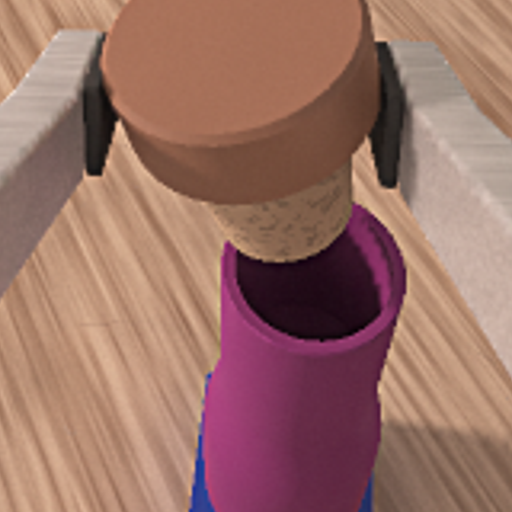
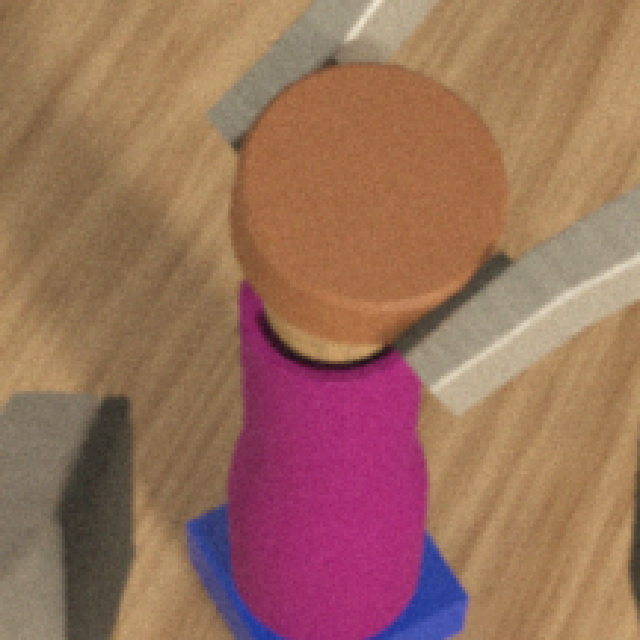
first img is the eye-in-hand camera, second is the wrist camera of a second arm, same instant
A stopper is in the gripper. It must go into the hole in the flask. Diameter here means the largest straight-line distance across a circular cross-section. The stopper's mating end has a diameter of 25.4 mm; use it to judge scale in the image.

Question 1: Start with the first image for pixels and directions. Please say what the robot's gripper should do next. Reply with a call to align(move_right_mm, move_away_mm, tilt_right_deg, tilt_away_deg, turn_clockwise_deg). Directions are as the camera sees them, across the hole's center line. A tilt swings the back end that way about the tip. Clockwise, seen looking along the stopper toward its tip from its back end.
align(5.8, -3.3, 13, 1, 0)
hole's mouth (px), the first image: (313, 266)
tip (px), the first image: (283, 200)
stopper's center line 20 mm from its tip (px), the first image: (258, 121)
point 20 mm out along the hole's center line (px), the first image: (323, 198)
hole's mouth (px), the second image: (334, 301)
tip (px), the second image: (334, 292)
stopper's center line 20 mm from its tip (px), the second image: (353, 239)
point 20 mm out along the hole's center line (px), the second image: (336, 227)
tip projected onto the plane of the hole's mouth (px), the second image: (332, 338)
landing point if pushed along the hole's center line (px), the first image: (279, 243)

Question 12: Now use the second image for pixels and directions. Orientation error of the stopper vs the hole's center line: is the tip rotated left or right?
left

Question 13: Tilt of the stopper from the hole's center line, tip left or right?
left
